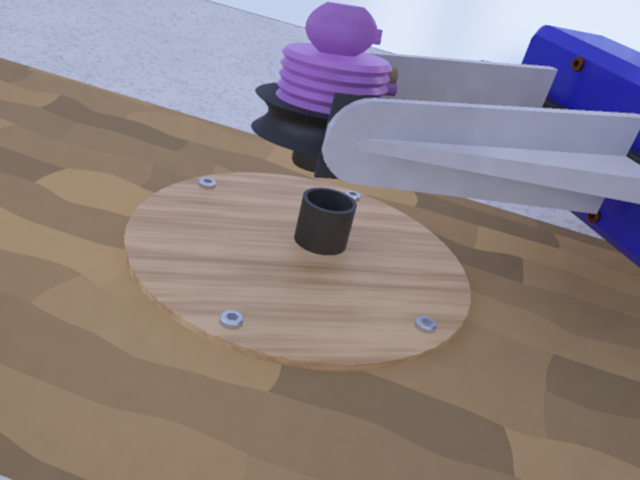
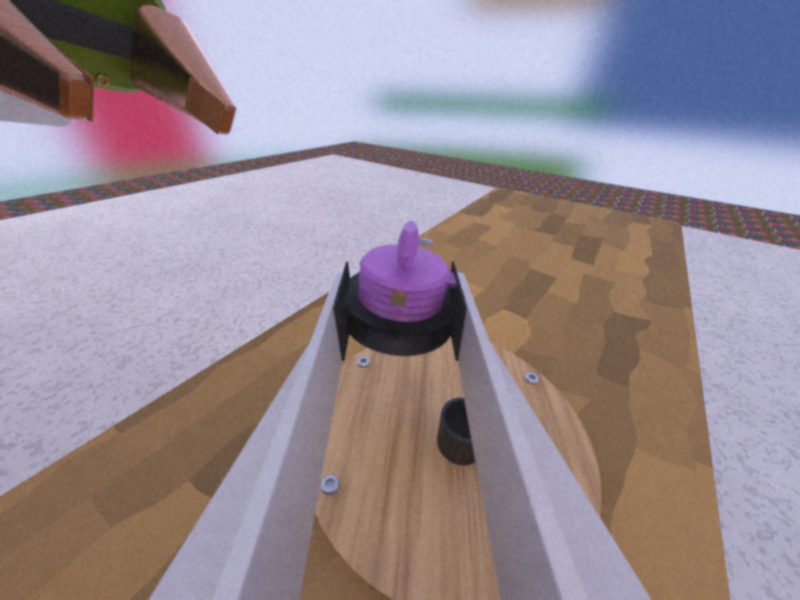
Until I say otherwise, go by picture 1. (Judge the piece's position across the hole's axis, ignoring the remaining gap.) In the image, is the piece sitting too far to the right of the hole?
No
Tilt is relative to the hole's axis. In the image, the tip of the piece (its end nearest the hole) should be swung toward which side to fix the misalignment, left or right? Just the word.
left
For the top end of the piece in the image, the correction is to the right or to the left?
right
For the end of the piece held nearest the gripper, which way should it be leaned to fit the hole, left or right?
right
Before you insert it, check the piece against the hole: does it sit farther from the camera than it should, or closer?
Closer
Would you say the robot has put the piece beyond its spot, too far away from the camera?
No
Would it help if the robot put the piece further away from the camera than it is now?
Yes
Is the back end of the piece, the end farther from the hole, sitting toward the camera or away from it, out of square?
Away from it
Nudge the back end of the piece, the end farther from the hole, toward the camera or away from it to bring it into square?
Toward the camera
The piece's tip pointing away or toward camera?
toward
